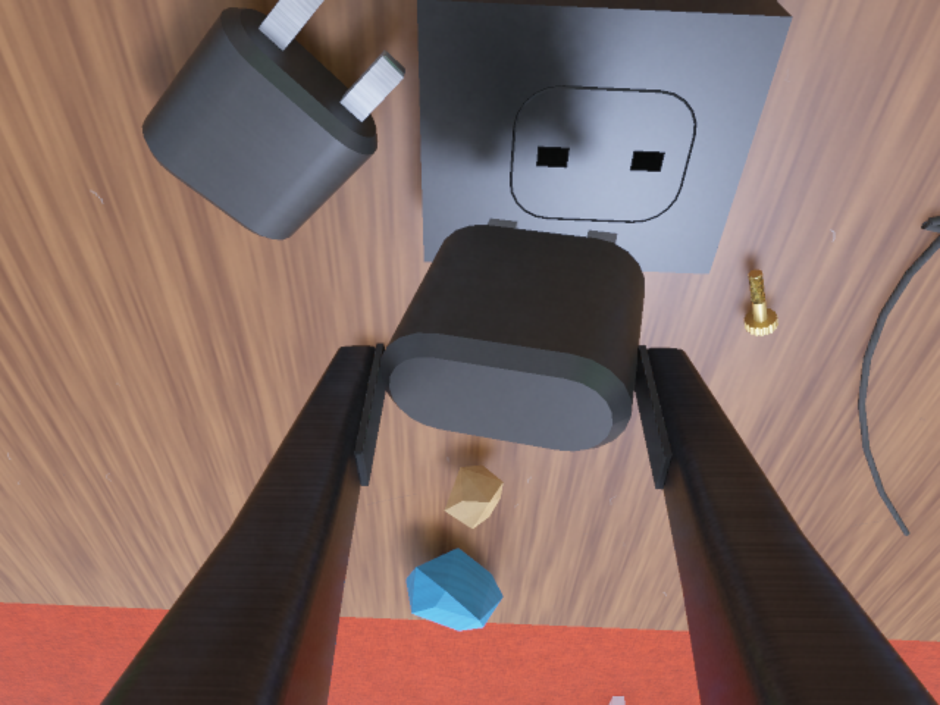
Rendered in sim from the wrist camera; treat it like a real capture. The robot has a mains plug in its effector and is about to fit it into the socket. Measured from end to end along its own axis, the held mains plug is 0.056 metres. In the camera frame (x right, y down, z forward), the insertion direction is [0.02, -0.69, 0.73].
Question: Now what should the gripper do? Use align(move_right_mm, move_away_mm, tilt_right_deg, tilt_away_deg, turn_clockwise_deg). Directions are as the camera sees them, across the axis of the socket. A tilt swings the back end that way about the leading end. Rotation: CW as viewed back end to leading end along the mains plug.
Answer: align(13.0, -5.9, 12, 4, 3)
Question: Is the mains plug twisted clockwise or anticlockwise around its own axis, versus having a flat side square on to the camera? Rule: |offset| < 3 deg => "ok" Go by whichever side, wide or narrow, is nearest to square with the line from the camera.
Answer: anticlockwise
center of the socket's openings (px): (600,159)
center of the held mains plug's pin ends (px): (552,232)
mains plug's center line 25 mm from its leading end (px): (531,297)
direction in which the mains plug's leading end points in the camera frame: [0.24, -0.65, 0.73]
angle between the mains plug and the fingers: 13 deg
